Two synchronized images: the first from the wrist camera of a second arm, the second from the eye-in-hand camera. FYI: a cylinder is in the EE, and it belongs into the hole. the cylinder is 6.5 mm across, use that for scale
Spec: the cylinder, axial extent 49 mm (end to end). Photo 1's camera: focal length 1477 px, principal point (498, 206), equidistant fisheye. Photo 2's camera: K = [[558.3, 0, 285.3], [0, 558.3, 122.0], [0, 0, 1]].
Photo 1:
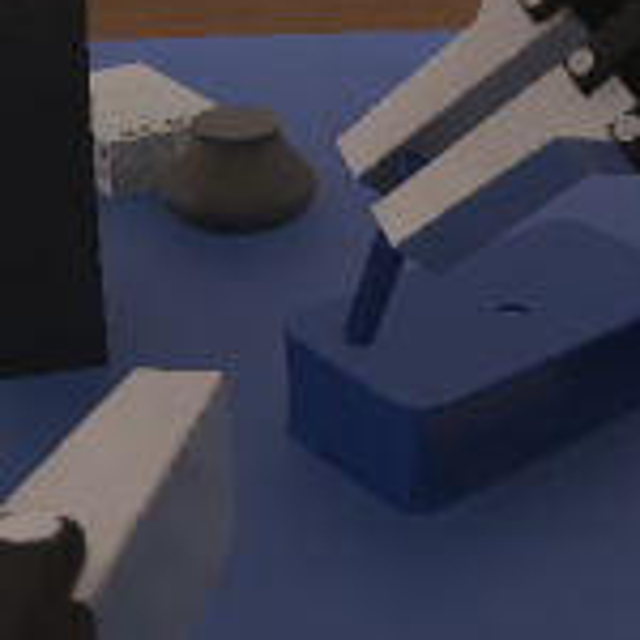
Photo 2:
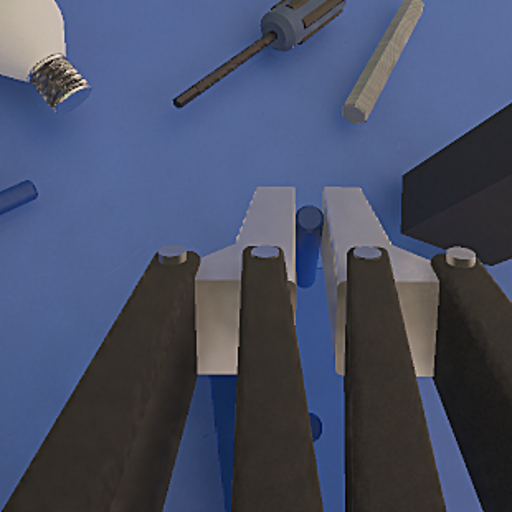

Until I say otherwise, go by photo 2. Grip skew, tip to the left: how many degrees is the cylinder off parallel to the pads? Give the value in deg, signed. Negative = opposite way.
0

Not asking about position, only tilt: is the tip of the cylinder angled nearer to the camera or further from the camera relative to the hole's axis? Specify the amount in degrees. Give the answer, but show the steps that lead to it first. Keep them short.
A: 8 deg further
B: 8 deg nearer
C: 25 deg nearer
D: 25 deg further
Tip at (304, 277)
30 mm back along its center line: (307, 245)
If it were straight, that would be at (358, 247)
The difference has a component of 40.9 px nearer to the camera
At about 3.27 px/mm, that's 40.9 / 3.27 = 12.5 mm
Its rear end leans asin(12.5 / 30) = 25° that way, so its tip points further from the camera
So: D

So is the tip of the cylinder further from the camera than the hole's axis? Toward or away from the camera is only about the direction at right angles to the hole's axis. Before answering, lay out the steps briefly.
Photo 2: tip at (304, 277), hole at (311, 427)
Photo 1: tip at (358, 336), hole at (513, 312)
Let g be the gap along the axis, d the offset away from photo 2's camera, and s the offset downward in photo 2
s ≈ -37.9 mm
In photo 2 it looks 2.5 mm out along the axis: 0.47 g + 0.86 d + 0.21 s = 2.5
In photo 1 it looks -6.6 mm out along the axis: 0.88 g + 0.28 d + 0.38 s = -6.6
Solving: g = 6.0 mm, d = 8.9 mm
So: Yes
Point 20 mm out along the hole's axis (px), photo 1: (518, 225)
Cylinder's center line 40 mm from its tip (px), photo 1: (407, 199)
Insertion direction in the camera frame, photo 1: [-0.05, 0.91, 0.41]
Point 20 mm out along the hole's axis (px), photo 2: (349, 423)
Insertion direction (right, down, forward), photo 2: [-0.43, 0.47, 0.77]
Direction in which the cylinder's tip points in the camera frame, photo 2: [0.01, 0.51, 0.86]
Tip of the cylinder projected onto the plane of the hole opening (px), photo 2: (295, 282)
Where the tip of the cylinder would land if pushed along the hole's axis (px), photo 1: (357, 362)
